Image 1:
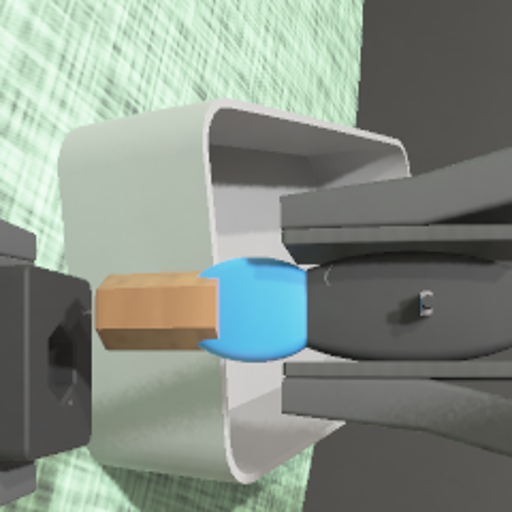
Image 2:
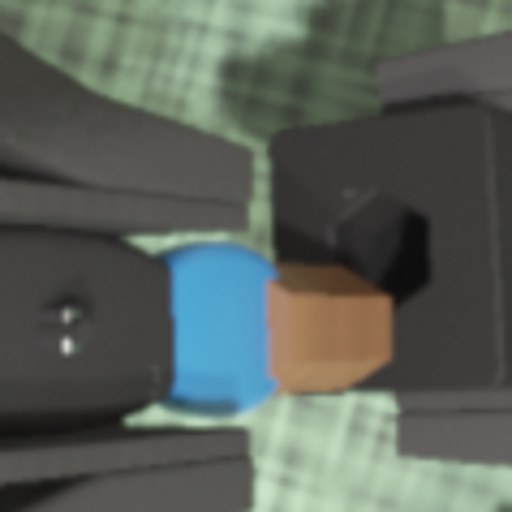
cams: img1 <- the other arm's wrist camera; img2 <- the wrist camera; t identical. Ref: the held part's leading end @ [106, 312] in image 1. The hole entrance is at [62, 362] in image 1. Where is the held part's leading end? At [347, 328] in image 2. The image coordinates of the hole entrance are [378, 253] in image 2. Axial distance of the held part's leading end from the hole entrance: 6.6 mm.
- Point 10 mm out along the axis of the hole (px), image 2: [321, 249]
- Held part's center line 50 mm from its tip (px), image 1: [473, 307]
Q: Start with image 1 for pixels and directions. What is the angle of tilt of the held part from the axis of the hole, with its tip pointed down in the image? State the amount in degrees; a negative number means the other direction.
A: 0
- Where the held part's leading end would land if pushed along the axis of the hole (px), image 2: [383, 328]
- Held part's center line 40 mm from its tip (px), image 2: [46, 330]
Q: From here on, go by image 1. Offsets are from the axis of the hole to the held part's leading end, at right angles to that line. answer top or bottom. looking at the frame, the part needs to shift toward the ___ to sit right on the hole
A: bottom
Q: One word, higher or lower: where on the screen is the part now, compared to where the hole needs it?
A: higher
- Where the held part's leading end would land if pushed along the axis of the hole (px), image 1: [62, 313]
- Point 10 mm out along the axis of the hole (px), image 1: [129, 362]
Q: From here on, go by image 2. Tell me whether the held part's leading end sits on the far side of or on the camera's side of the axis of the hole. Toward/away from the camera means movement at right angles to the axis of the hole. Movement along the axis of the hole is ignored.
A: Camera's side
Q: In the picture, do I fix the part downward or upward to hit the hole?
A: Fix it upward in the picture.
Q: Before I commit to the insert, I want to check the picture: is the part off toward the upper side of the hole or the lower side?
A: It's off toward the lower side in the picture.
